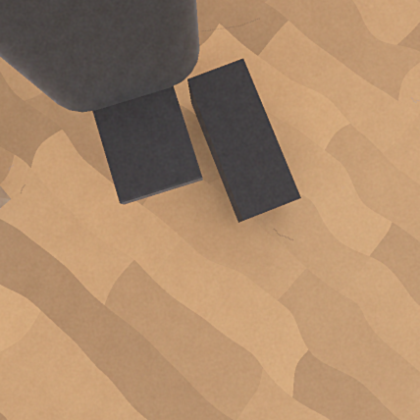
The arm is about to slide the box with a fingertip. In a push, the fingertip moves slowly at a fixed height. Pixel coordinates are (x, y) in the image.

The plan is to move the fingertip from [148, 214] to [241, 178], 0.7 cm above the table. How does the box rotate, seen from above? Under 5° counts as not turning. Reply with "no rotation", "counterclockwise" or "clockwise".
counterclockwise
